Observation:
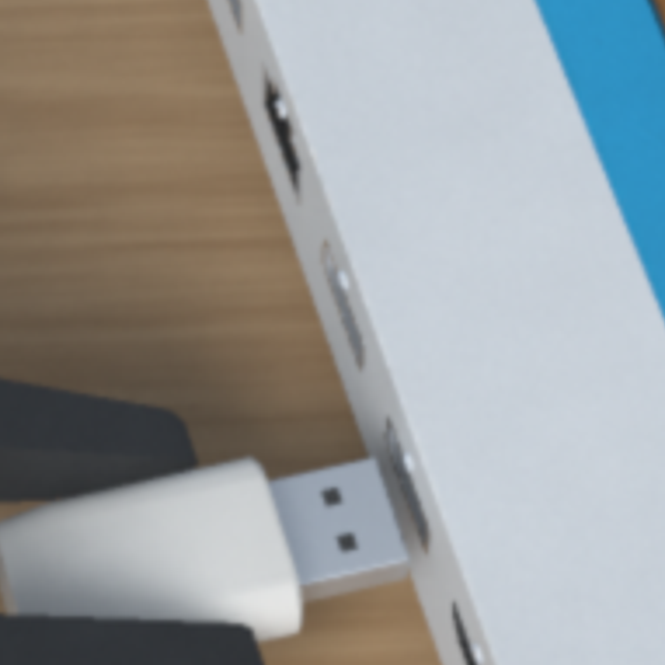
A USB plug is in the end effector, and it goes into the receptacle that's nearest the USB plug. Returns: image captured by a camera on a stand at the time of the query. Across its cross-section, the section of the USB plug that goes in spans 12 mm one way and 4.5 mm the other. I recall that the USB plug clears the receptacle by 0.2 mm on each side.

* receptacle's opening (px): (407, 485)
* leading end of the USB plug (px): (391, 517)
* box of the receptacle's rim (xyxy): [388, 422, 427, 548]
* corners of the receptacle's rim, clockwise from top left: (390, 422), (427, 526), (425, 548), (388, 444)
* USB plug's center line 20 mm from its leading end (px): (202, 560)
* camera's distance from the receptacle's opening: 47.2 cm
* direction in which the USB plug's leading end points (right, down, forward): [0.97, -0.19, 0.16]
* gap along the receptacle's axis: 3 mm
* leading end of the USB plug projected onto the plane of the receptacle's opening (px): (417, 511)
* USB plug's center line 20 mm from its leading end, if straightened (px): (203, 566)
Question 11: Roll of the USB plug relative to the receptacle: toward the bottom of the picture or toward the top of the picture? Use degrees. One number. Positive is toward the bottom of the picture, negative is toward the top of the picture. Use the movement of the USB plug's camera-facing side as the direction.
0.0
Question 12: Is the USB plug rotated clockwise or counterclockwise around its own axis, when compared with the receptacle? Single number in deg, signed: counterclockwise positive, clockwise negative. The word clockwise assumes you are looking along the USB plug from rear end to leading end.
0.0
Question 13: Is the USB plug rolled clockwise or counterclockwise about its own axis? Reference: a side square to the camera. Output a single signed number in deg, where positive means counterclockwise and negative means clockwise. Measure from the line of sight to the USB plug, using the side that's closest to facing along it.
25.4
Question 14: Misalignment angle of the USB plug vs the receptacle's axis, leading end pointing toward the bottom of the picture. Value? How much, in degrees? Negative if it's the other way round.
1.6
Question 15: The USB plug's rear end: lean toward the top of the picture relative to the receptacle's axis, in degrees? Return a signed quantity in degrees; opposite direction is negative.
1.6
